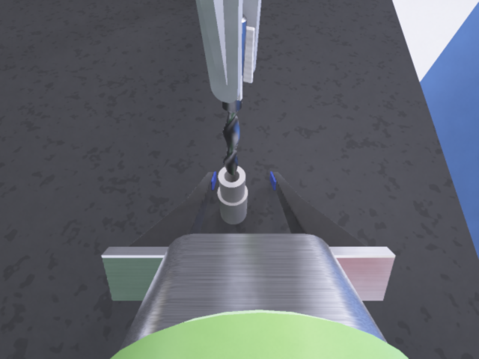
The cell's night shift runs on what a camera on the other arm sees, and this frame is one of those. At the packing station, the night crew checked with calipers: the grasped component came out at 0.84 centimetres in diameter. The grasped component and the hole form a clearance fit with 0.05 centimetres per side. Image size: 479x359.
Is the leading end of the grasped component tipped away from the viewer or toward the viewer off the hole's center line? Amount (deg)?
5° toward

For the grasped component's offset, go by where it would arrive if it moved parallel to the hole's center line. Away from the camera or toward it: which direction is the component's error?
Toward the camera.

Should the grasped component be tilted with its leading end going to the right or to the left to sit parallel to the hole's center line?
Right

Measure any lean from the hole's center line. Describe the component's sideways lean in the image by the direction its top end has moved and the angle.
Right, 3°

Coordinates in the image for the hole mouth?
[231, 175]

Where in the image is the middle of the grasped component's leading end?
[230, 170]

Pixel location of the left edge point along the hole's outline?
[224, 176]

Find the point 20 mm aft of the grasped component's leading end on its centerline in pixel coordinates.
[230, 144]

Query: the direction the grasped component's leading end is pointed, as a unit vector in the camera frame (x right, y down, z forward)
[-0.05, 0.62, 0.78]

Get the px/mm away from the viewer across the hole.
1.4

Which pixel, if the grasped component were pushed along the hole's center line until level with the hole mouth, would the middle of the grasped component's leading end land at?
[230, 178]

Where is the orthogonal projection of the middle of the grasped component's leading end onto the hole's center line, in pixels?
[231, 167]

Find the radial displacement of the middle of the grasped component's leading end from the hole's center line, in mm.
2.1
